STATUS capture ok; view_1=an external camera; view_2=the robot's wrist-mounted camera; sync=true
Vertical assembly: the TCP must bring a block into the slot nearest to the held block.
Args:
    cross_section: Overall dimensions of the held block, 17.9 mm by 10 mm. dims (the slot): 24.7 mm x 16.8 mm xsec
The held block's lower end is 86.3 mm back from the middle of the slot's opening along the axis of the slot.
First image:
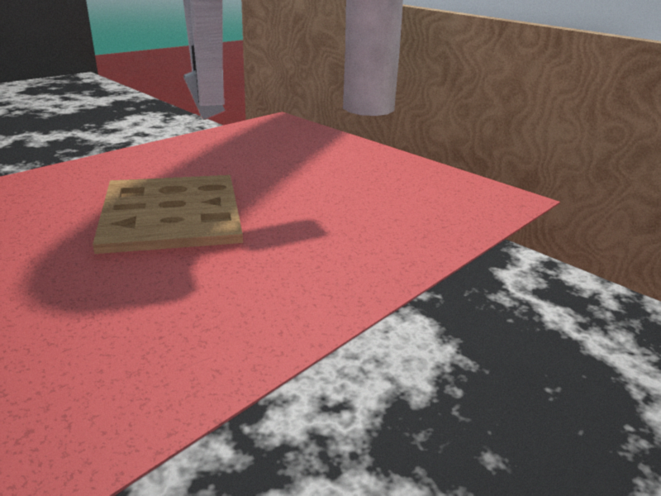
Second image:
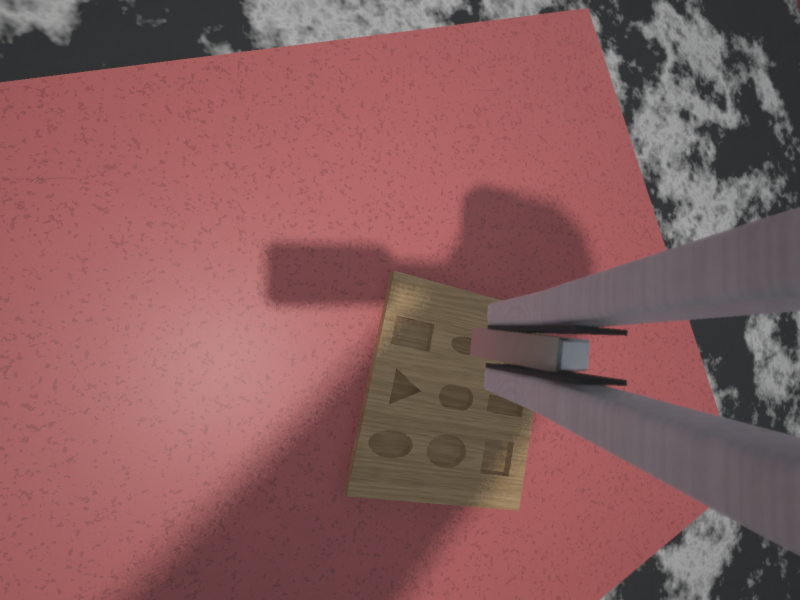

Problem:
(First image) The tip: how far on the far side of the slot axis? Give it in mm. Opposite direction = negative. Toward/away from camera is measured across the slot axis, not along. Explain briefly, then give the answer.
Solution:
The first image: tip at (213, 114), slot at (215, 217)
The second image: tip at (485, 341), slot at (413, 333)
Let g be the gap along the axis, d the offset away from the first image's camera, and s the offset to the right in the first image
s ≈ 3.6 mm
In the first image it looks 78.6 mm out along the axis: 0.9 g + 0.43 d = 78.6
In the second image it looks 1.5 mm across the axis (down is positive): 0.98 d - 0.18 s = 1.5
Solving: g = 86.3 mm, d = 2.2 mm
Answer: 2.2

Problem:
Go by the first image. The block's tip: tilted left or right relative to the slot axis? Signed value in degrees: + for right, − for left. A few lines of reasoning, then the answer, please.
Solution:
Tip at (213, 114)
30 mm back along its center line: (197, 77)
If it were straight, that would be at (210, 74)
The difference has a component of 13.9 px left
At about 1.38 px/mm, that's 13.9 / 1.38 = 10.1 mm
Its back end leans asin(10.1 / 30) = 20° that way, so its tip points right
Answer: 20

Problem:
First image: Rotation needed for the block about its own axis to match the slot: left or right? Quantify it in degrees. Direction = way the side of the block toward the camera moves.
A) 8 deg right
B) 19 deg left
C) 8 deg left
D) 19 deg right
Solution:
C

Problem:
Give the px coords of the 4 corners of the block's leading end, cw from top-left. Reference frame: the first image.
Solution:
(203, 117), (222, 109), (224, 111), (204, 120)

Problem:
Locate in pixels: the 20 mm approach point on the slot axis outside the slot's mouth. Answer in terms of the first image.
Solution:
(214, 195)

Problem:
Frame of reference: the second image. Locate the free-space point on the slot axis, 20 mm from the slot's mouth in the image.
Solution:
(426, 334)

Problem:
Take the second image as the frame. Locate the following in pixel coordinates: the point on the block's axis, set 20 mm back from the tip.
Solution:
(533, 349)

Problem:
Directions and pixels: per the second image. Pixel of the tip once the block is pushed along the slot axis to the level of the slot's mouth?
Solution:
(406, 336)

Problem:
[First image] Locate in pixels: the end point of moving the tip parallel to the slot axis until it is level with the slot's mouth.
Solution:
(220, 215)

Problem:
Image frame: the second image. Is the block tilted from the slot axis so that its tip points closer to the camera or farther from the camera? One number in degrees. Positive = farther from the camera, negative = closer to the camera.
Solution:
-19

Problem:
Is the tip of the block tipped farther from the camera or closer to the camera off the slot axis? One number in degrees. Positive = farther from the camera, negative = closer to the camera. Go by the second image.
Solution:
-19
